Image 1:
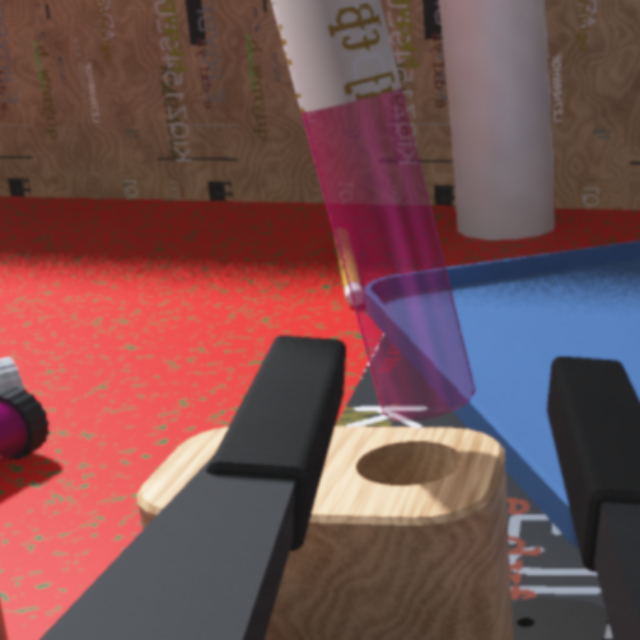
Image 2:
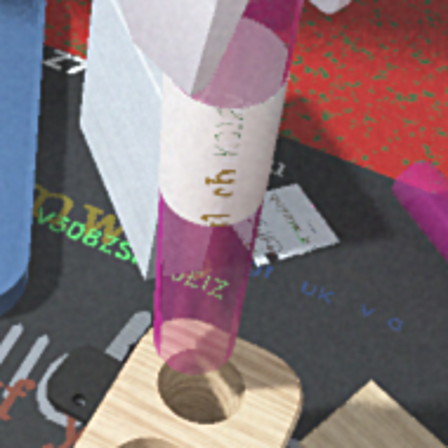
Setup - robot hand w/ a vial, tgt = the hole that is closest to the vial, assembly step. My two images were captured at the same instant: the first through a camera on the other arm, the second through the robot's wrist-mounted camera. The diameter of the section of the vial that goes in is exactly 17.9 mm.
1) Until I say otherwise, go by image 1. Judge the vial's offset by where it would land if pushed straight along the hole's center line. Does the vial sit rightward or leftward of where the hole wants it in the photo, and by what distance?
Rightward, 4.7 mm
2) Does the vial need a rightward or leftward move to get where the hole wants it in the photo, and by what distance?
Leftward, 4.7 mm
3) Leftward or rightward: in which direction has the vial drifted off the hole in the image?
Rightward
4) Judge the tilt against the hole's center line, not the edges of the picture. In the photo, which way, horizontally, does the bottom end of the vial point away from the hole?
Right
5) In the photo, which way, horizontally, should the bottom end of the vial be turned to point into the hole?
Left
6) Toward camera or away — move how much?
4.2 mm toward the camera.
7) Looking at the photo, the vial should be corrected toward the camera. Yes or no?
Yes
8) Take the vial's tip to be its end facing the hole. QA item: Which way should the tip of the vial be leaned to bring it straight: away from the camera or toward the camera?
The tip should be leaned 5° away from the camera.
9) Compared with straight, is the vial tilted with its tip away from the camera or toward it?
It's tilted with its tip toward the camera.
